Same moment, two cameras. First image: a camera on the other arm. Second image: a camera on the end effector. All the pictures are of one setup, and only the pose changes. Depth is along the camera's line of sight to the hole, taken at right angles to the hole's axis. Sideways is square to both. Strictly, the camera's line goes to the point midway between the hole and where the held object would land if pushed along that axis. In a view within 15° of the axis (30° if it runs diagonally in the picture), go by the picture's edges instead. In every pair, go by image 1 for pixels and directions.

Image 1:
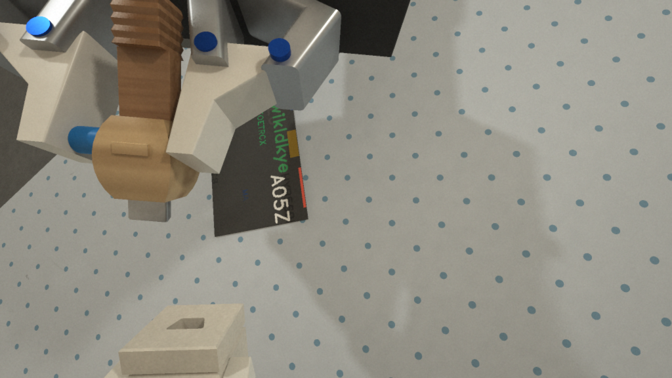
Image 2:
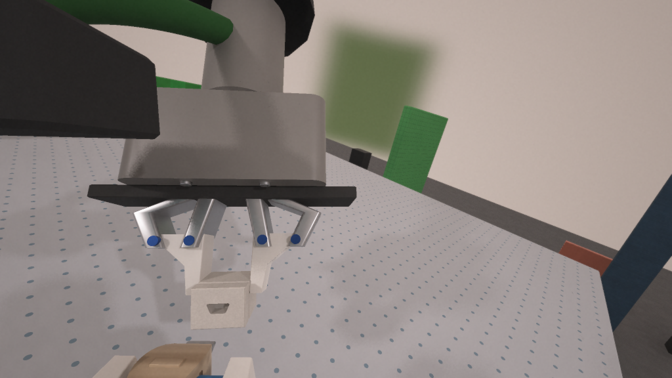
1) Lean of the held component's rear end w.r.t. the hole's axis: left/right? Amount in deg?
right, 5°
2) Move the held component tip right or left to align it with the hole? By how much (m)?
right, 0.004 m
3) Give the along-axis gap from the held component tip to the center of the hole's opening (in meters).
0.027 m

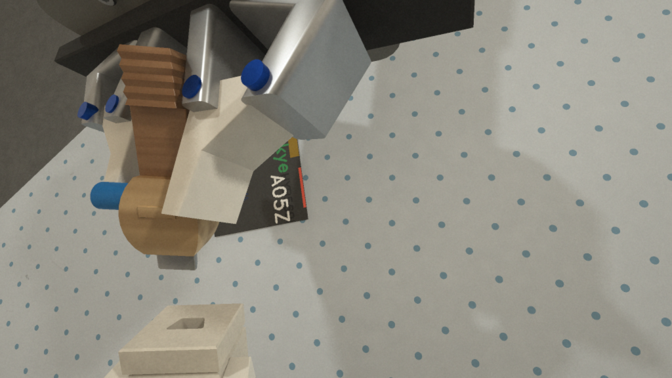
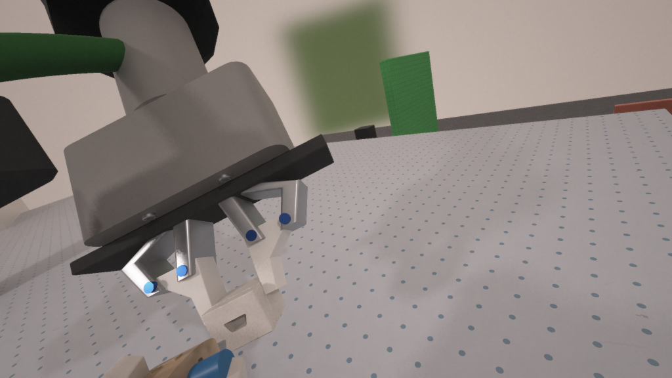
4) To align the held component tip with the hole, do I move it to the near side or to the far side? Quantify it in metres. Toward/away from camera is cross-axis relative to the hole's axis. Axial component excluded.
0.000 m
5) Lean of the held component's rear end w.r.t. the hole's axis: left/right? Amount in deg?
right, 1°
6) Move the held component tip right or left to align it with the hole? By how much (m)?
0.000 m
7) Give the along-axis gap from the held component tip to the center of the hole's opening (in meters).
0.015 m
